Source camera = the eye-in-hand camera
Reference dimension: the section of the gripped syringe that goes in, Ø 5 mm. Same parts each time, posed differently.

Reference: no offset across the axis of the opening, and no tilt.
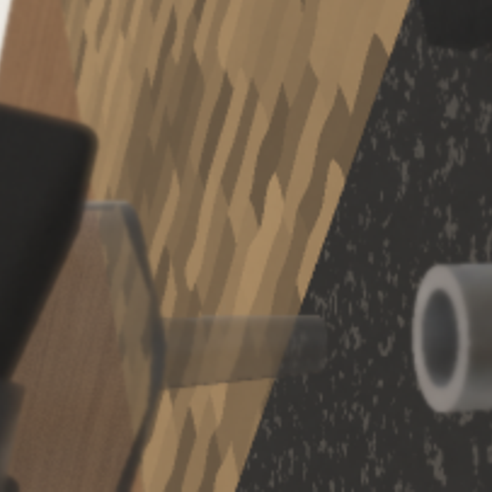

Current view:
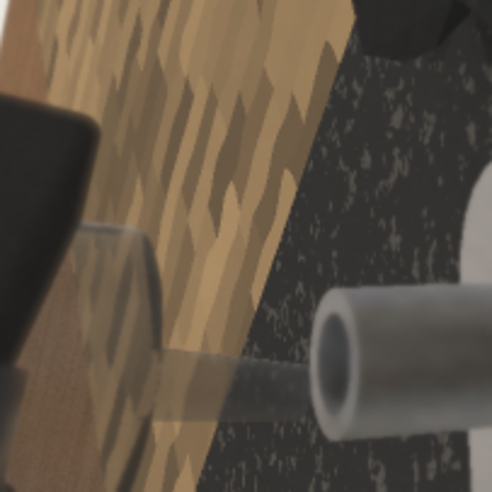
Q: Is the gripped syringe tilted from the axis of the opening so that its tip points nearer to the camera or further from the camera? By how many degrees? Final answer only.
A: 6 degrees further
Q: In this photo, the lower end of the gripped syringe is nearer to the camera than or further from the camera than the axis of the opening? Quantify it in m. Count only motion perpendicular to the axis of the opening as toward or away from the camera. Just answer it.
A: 0.0021 m further
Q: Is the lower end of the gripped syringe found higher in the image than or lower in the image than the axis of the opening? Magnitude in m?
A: 0.0019 m lower
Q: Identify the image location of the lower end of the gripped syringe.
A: (300, 392)
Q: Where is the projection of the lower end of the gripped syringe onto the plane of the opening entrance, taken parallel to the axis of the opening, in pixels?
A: (324, 390)

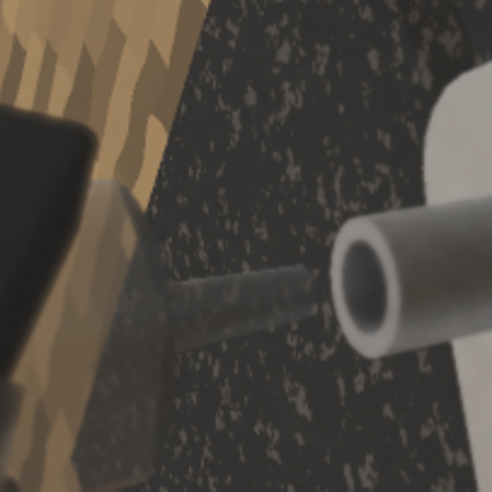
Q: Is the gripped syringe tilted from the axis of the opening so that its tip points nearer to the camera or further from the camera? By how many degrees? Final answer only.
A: 0 degrees
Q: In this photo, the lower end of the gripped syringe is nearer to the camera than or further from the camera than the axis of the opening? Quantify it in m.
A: 0.0003 m further
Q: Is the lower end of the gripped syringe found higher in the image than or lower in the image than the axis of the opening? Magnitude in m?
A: 0.0006 m higher
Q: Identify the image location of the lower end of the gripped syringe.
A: (303, 291)
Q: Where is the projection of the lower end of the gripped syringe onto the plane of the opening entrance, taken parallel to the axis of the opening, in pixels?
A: (361, 280)
